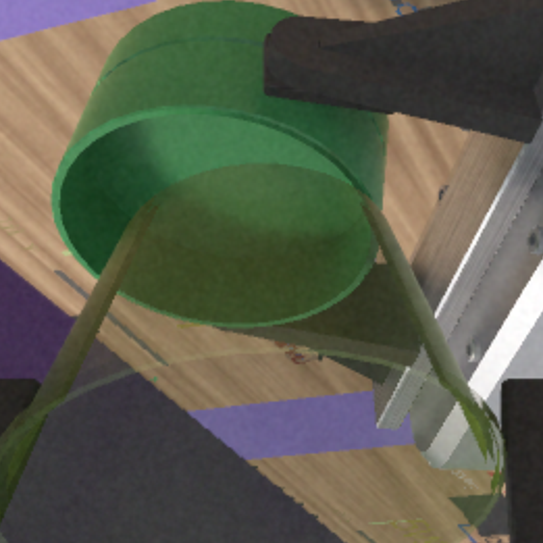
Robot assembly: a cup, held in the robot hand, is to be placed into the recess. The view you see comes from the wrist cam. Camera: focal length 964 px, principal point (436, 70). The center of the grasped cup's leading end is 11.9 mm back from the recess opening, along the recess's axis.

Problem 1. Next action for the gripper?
Swing the cup's rear end 8° to the left, pivoting on its leading end. Shift the cup 8 mm to the left and 8 mm away from the viewer. Then push it straight in.
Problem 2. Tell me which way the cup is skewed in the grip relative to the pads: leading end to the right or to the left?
left
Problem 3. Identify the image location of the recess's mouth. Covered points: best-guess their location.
(217, 229)
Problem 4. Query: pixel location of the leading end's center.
(260, 260)
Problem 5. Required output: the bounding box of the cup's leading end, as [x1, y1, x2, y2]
[120, 163, 394, 342]
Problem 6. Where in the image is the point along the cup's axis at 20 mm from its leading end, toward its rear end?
(258, 363)
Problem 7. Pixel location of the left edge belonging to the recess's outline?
(59, 199)
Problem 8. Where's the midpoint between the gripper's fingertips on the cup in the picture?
(273, 395)
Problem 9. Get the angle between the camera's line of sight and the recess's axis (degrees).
50°
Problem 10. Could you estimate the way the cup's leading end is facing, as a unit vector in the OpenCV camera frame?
[-0.13, -0.63, 0.77]
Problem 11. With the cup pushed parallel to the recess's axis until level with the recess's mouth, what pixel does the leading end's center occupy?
(271, 207)
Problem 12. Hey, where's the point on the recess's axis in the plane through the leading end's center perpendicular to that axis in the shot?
(204, 282)
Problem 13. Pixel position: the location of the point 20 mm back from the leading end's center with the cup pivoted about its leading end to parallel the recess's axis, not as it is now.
(239, 364)
